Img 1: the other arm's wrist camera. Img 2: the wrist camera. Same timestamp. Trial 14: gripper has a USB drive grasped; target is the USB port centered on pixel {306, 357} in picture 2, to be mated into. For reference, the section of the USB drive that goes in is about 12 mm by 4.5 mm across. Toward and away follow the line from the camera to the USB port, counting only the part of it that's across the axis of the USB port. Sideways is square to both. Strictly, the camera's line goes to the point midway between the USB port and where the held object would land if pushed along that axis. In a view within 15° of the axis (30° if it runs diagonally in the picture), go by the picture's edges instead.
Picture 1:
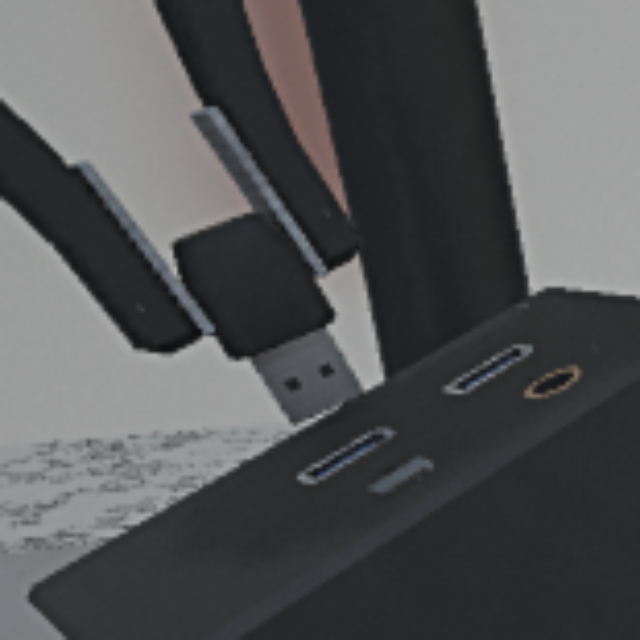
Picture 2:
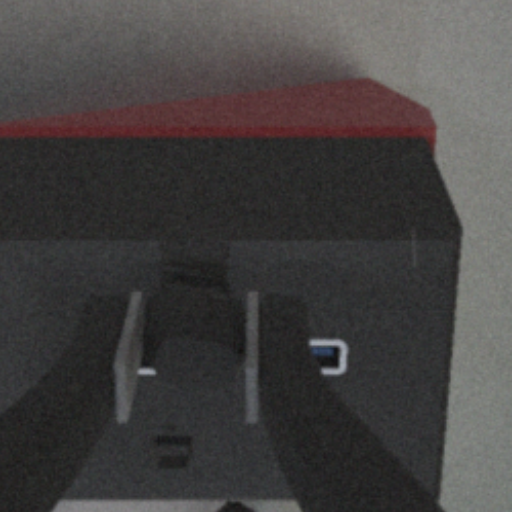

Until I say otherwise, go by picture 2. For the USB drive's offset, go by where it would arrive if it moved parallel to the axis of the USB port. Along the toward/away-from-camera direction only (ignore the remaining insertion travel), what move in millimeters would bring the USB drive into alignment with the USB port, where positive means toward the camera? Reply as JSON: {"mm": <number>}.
{"mm": -16}
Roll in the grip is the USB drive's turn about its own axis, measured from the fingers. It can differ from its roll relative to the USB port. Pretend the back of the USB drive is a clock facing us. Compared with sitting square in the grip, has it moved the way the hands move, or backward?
It has moved the way the hands move, 11.9°.
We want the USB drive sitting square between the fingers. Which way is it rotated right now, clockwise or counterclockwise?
Right now it's rotated clockwise, by 11.9°.
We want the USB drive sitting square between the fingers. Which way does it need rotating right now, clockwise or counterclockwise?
It needs rotating counterclockwise, by 11.9°.
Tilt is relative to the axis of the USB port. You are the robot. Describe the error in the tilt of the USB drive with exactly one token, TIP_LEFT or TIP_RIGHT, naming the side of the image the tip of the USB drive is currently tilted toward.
TIP_LEFT
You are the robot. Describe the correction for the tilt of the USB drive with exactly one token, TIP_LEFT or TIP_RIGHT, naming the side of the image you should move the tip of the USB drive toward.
TIP_RIGHT
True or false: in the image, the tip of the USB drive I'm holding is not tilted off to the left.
False
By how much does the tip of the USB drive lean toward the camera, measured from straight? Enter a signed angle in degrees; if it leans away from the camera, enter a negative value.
-2.2°
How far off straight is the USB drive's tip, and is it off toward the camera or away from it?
2.2°, away from the camera
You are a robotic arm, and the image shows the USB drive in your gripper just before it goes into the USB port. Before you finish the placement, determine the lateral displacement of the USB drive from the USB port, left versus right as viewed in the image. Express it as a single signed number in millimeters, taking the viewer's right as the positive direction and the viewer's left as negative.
-21 mm
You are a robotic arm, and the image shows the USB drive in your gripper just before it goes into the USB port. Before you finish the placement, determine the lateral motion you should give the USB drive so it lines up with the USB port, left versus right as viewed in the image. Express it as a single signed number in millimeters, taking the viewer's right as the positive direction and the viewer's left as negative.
+21 mm
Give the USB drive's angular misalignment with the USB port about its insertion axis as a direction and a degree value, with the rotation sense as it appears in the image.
clockwise 12.0 deg
